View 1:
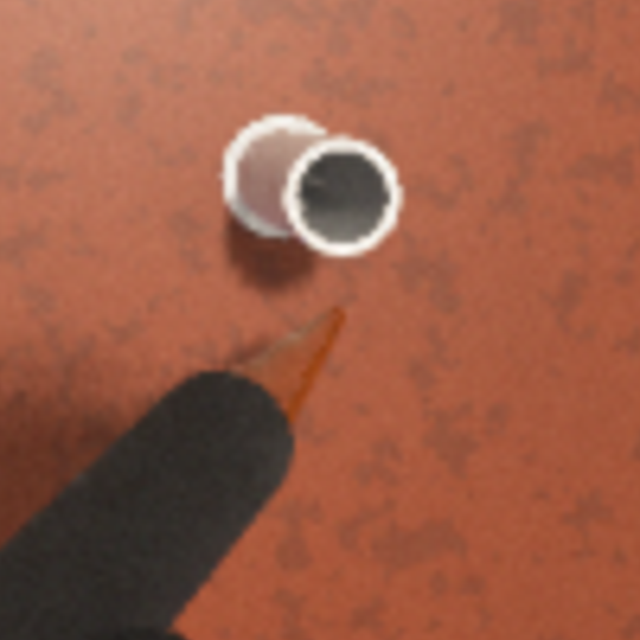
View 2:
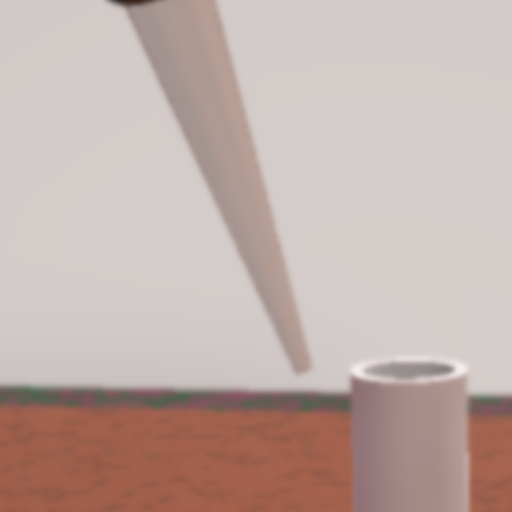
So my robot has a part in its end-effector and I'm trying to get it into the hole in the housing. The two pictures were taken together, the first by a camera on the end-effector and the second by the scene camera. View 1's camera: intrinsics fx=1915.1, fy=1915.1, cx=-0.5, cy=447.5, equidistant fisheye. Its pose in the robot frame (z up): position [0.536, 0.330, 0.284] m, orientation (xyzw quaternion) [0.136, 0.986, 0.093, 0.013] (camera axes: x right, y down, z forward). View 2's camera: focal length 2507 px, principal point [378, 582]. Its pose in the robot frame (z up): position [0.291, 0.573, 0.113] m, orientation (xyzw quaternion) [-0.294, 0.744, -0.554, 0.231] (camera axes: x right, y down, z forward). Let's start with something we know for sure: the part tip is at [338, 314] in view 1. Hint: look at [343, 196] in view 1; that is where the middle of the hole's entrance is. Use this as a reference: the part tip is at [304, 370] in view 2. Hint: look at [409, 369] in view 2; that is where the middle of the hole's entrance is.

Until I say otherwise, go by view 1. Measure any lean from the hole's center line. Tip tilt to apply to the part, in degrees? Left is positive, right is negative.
+23°

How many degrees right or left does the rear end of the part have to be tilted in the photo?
23° right.

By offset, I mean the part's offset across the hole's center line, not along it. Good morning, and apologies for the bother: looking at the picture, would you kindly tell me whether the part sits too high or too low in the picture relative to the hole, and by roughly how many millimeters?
Too low, by 14.3 mm

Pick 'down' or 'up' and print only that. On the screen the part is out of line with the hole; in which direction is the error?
down

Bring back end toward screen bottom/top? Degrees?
Toward screen top, 8°

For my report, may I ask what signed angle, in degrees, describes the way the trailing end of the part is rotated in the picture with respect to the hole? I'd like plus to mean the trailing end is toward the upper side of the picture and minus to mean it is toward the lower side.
-8°

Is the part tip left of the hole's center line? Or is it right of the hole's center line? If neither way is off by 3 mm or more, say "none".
none

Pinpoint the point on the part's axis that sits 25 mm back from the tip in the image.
[287, 370]

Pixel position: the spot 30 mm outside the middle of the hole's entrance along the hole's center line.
[392, 213]

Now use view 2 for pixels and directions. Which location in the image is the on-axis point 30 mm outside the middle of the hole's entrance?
[405, 121]

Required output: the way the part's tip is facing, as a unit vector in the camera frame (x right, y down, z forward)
[0.34, 0.94, 0.00]

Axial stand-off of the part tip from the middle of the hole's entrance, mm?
1.5 mm

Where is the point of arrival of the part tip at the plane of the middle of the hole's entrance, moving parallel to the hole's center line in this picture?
[304, 382]

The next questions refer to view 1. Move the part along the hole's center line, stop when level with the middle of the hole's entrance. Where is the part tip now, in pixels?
[336, 312]

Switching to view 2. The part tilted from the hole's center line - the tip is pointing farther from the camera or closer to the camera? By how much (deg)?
16 degrees closer

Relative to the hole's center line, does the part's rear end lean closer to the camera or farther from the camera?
Farther

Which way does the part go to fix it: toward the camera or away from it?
Away from the camera, 6.6 mm.

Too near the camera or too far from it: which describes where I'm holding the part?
Too near the camera.
